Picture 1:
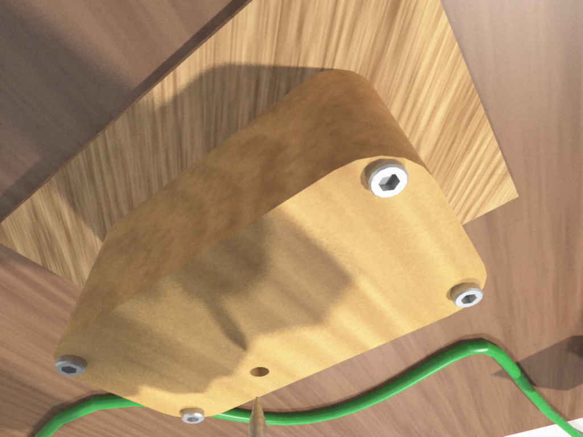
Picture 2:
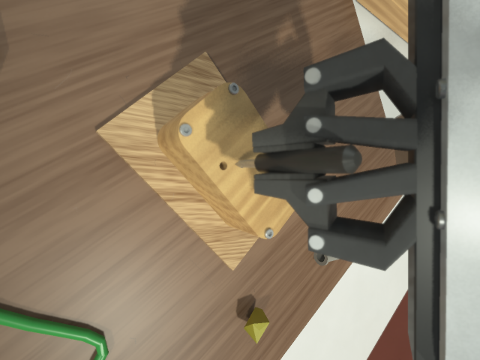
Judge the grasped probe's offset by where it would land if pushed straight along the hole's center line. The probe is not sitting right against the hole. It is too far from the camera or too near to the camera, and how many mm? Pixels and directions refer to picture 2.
Too far from the camera, by 2.7 mm.
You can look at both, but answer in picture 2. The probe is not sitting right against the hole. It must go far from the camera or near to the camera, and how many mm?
Near to the camera, by 2.7 mm.
